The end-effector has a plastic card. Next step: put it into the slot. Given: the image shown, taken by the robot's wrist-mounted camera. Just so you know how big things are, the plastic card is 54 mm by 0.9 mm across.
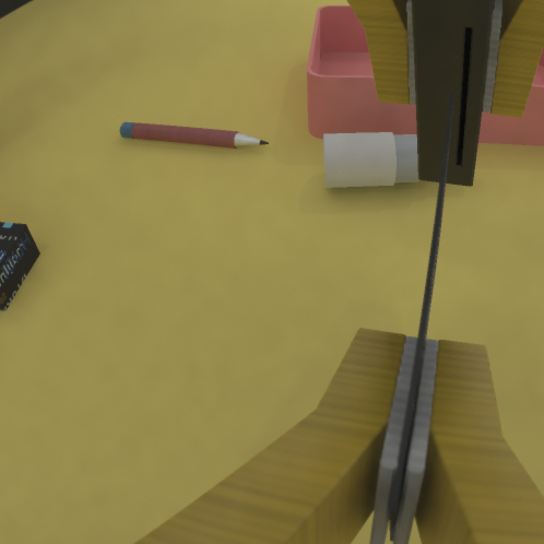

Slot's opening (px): (463, 107)
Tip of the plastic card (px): (444, 175)
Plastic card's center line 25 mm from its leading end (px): (434, 253)
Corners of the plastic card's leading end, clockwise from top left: (450, 95), (454, 96), (440, 236), (437, 235)
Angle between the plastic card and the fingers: 32 deg
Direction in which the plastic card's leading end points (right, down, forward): [0.18, -0.79, 0.59]
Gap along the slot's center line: 18 mm
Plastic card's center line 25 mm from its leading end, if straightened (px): (430, 263)
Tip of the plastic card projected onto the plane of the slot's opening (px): (452, 123)
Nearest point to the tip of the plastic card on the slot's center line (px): (456, 160)
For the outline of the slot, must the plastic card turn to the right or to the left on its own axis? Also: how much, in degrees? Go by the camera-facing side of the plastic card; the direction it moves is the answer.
1 deg left
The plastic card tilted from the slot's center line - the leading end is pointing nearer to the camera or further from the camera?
Further
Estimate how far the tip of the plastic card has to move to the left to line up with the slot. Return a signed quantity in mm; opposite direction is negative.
-2
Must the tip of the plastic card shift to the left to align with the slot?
No
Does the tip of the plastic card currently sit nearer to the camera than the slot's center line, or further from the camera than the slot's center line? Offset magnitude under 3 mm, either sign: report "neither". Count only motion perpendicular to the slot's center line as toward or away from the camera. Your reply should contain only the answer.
Further
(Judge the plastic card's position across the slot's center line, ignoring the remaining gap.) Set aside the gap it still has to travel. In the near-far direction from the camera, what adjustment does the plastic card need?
Move it nearer the camera.
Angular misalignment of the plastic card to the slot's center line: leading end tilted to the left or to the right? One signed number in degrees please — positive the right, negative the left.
-1
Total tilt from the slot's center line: 10 deg
